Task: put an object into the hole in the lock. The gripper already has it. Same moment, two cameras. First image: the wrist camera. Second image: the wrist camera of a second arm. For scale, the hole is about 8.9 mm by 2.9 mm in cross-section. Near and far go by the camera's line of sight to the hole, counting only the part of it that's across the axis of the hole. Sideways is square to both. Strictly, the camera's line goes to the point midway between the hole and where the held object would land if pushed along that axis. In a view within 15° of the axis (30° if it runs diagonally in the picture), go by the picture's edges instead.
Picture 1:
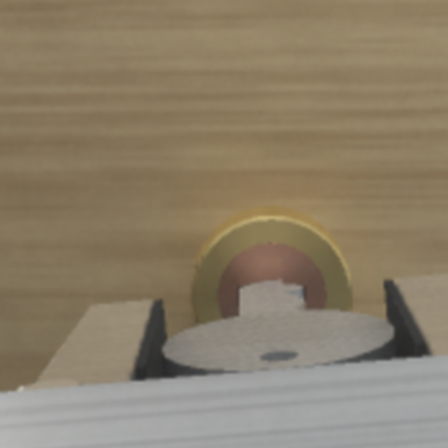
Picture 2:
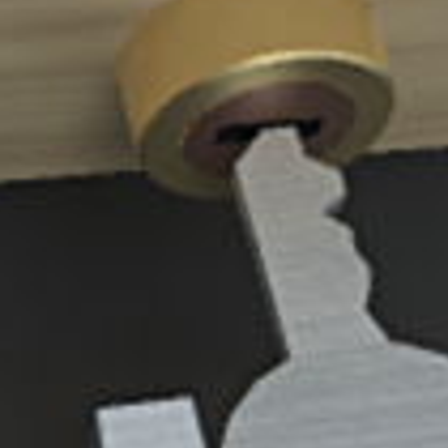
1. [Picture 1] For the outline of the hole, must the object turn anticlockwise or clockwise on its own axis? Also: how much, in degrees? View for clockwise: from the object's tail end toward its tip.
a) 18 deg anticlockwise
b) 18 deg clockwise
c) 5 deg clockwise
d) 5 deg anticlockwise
c
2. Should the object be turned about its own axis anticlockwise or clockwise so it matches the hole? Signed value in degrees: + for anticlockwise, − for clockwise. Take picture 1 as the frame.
-5
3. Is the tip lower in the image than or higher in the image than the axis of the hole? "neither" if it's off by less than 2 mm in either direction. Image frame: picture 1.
neither
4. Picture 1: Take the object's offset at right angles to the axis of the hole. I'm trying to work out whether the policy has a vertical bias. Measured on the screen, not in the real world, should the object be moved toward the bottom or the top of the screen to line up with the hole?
Bottom
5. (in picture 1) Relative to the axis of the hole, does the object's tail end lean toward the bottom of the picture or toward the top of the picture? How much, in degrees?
0 deg
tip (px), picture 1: (272, 289)
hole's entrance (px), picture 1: (271, 296)
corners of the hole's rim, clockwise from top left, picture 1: (238, 285), (305, 285), (305, 306), (238, 306)
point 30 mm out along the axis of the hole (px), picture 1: (277, 353)
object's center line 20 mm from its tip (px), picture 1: (276, 325)
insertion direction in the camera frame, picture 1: [0.07, -0.08, 0.99]
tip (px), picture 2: (276, 136)
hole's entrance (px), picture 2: (268, 130)
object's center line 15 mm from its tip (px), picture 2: (322, 292)
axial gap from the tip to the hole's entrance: 0.14 cm
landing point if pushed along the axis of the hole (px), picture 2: (272, 123)
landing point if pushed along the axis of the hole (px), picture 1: (272, 287)
